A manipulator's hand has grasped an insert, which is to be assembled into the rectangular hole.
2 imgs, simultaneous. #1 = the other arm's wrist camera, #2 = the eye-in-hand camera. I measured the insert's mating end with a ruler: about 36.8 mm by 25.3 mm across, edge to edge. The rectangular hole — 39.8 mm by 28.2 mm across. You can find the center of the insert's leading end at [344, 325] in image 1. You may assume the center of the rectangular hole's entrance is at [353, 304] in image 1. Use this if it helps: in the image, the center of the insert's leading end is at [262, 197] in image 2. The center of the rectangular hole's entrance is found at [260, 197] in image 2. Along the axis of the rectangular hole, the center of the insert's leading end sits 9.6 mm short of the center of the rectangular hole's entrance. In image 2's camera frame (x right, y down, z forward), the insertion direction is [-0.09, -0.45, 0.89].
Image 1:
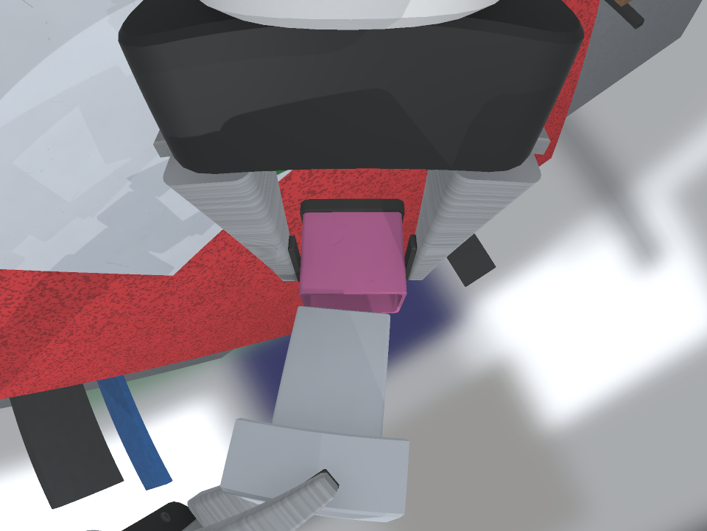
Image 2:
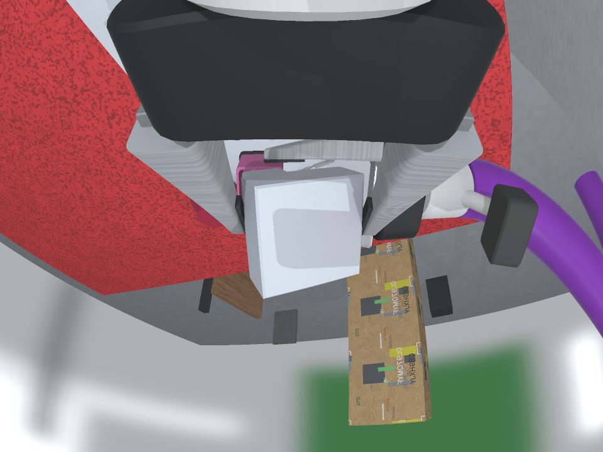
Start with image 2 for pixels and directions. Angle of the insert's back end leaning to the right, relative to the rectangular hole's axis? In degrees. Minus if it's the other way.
18
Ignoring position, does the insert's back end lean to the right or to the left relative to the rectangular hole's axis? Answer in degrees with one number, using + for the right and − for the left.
18
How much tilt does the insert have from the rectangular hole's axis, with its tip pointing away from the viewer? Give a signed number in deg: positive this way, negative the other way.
9
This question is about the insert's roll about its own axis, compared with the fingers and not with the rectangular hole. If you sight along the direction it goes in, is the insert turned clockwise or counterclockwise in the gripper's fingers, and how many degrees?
Counterclockwise, 2 degrees
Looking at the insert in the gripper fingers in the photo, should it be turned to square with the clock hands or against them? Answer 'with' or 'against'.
with
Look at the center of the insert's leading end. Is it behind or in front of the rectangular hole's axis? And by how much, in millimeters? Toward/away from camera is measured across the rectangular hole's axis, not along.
in front, 3.7 mm
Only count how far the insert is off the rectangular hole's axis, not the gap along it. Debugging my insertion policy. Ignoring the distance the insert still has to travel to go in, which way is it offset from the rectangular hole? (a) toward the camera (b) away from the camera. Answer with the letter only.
a
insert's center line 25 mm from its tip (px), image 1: [336, 380]
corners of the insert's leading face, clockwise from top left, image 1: [300, 305], [388, 313], [384, 342], [306, 335]
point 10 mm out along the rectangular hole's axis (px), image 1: [353, 327]
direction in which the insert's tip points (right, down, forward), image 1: [0.11, -0.75, 0.65]
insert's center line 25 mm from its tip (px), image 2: [275, 207]
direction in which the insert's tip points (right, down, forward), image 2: [-0.42, -0.31, 0.86]
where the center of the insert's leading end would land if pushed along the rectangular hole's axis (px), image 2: [262, 192]
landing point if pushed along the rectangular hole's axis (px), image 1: [344, 303]
